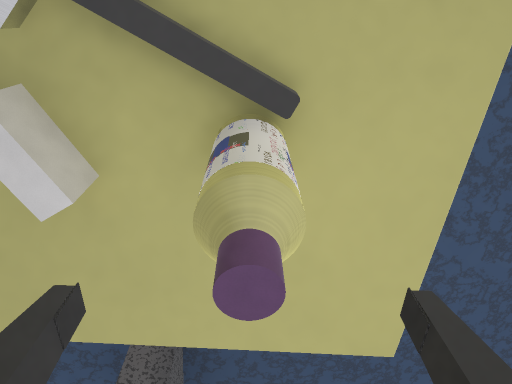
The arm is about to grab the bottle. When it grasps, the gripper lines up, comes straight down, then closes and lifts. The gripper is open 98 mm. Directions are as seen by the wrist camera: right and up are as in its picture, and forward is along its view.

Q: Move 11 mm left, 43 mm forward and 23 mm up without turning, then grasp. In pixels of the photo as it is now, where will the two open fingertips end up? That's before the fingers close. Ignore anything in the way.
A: (106, 212) and (336, 217)

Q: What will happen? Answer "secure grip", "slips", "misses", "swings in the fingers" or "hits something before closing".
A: slips
